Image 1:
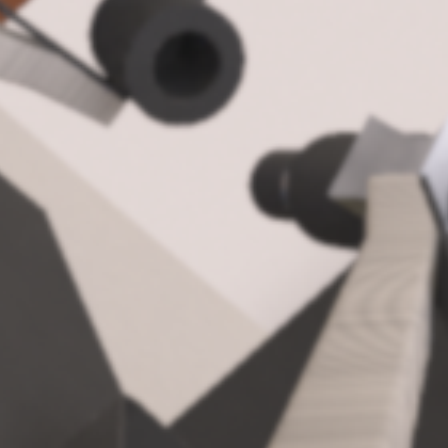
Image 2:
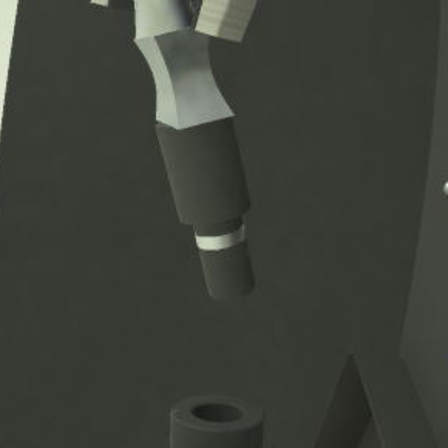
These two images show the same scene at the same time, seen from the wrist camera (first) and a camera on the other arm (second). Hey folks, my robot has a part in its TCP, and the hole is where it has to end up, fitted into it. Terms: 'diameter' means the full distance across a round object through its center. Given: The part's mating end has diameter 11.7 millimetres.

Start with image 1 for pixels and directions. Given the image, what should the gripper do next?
Tilt the part's back end 3 degrees left and 17 degrees down in the image, pivoting on its tip. Shift the part 7 mm left and 13 mm up in the image. Then push it straight in.
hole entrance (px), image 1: (186, 66)
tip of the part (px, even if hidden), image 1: (280, 184)
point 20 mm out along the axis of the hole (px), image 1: (226, 99)
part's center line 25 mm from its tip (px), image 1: (352, 191)
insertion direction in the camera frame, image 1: [-0.38, -0.23, 0.90]
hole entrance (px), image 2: (218, 411)
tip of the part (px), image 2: (232, 290)
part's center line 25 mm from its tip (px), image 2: (211, 193)
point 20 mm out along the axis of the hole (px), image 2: (221, 328)
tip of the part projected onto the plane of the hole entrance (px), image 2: (228, 389)
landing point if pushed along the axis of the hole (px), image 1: (224, 134)
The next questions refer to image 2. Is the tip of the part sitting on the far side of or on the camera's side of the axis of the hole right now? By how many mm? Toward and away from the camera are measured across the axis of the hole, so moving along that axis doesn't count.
15 mm to the far side
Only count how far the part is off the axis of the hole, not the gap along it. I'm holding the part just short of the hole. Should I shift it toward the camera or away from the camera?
I should shift it toward the camera.
